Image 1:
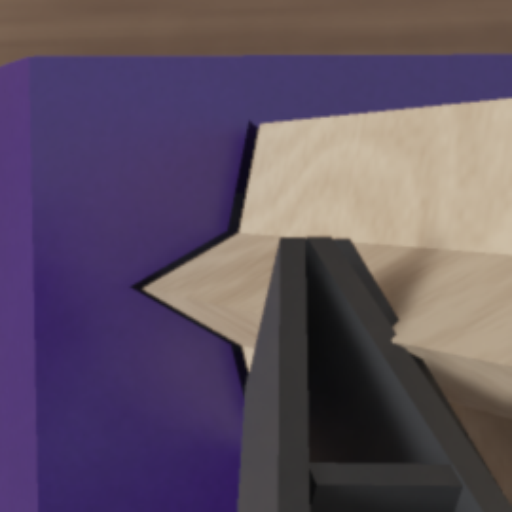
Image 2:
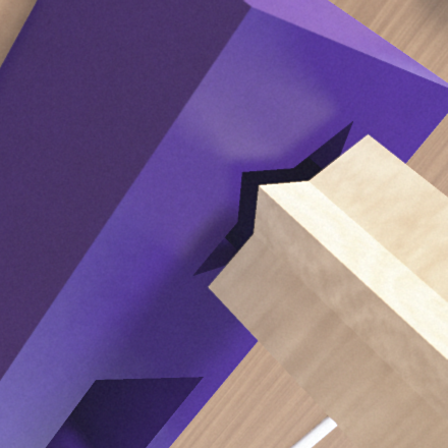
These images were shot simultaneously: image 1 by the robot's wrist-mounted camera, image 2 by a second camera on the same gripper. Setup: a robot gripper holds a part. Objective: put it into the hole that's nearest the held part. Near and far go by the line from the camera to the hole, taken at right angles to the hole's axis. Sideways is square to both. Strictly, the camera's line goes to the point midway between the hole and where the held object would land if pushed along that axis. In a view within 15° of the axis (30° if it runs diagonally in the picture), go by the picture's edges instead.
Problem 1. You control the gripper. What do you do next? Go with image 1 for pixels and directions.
It's lined up and straight, so guide it straight in.
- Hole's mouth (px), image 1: (309, 287)
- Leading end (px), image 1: (320, 289)
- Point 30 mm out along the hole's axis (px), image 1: (475, 313)
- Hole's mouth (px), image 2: (282, 212)
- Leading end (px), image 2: (296, 224)
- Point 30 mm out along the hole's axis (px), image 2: (446, 364)
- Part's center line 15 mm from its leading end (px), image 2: (375, 296)
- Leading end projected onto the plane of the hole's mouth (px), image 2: (282, 211)
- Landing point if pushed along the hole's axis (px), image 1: (307, 287)
